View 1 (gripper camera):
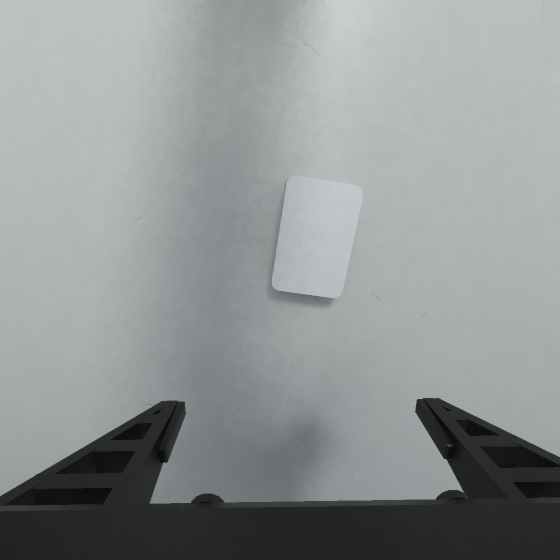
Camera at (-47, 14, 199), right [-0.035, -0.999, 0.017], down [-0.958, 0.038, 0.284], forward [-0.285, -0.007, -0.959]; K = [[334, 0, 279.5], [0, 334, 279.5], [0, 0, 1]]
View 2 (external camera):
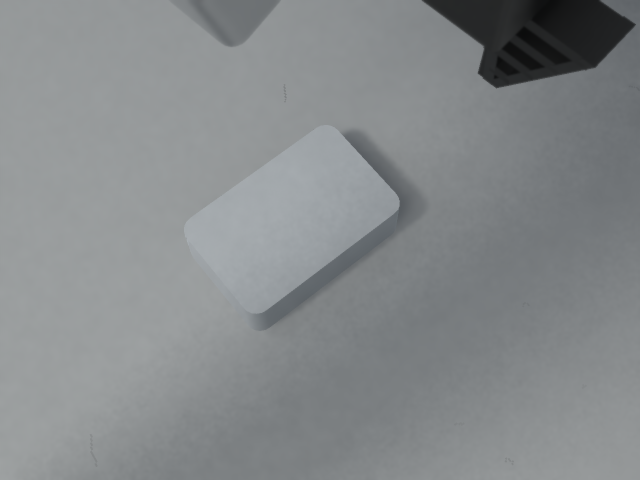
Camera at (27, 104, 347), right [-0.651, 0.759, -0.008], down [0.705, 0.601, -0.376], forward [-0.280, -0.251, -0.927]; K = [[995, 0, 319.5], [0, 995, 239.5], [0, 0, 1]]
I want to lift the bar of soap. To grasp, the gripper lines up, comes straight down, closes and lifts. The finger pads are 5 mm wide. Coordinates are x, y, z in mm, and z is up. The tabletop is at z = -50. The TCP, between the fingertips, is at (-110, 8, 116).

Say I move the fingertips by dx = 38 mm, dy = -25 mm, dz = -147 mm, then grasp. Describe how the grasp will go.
It's held firmly, and lifts cleanly.

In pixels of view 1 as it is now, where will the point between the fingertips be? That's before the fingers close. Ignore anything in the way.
(319, 218)

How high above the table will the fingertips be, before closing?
19 mm

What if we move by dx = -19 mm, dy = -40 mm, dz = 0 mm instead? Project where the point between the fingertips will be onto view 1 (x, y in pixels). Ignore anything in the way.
(433, 451)

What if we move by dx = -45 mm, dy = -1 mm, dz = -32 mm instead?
(298, 447)

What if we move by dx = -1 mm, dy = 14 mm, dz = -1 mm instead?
(252, 407)

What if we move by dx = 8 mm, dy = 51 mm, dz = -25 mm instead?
(151, 348)
